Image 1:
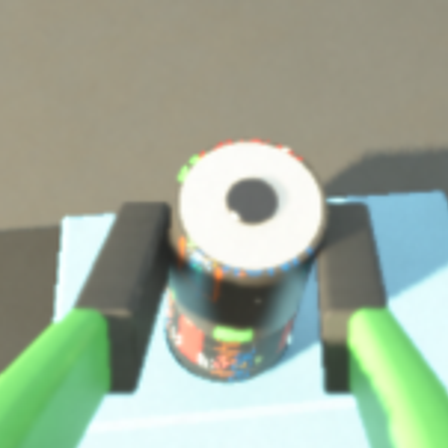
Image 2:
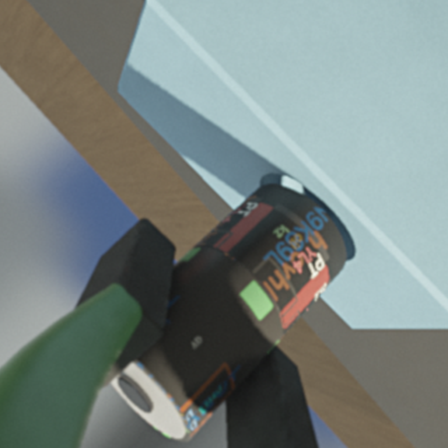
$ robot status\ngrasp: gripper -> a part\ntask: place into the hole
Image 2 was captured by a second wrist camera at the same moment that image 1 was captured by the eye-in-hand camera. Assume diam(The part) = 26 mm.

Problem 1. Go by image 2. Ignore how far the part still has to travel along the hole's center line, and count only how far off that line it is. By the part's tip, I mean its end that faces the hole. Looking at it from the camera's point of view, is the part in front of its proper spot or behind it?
front

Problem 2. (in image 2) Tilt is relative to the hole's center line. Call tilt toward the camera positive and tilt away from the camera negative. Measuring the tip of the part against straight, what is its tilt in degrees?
-12°

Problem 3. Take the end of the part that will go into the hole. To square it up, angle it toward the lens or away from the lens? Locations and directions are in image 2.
Toward the lens
